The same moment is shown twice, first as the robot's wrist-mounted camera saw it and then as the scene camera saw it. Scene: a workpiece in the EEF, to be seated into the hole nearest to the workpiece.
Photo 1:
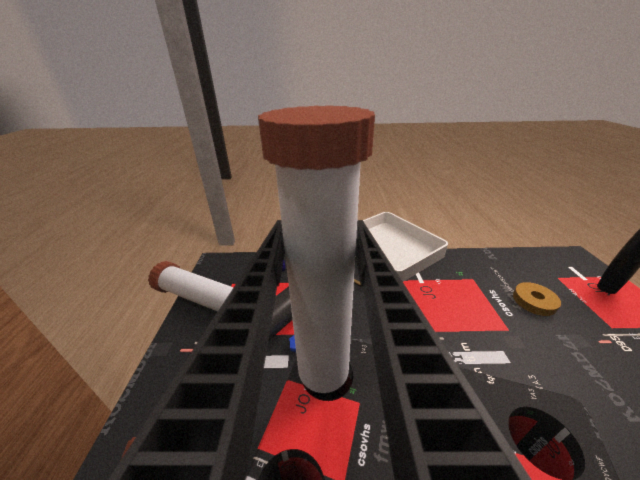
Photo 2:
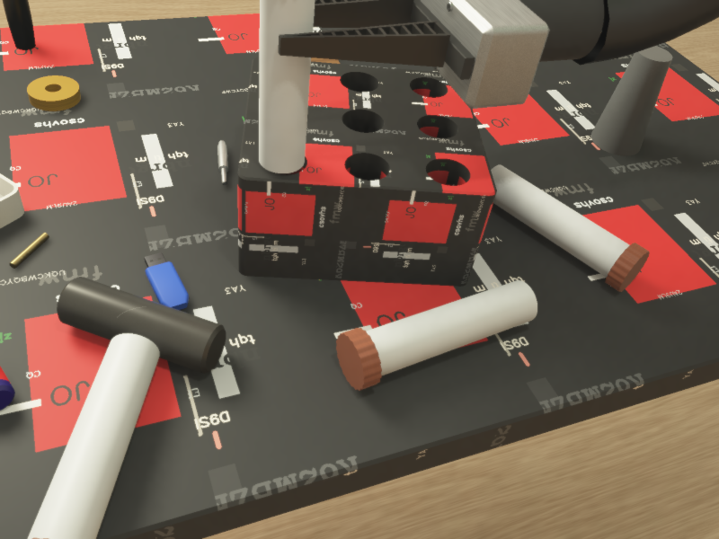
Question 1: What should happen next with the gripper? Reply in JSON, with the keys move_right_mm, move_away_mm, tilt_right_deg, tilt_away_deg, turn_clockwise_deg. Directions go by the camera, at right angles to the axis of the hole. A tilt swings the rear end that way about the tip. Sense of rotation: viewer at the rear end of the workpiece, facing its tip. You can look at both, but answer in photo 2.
{"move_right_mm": 1.5, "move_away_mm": 2.6, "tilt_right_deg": 1, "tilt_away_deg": 1, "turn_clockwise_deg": 0}
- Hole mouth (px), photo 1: (327, 374)
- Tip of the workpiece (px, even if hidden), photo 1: (323, 368)
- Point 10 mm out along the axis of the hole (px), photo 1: (327, 363)
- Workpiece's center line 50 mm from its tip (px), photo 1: (321, 305)
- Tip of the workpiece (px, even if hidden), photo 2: (281, 160)
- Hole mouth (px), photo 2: (284, 160)
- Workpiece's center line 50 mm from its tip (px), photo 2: (284, 89)
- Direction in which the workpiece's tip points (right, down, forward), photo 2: [-0.11, 0.70, 0.71]
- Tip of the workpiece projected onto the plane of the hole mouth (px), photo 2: (281, 163)
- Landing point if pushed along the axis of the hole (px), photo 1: (323, 370)
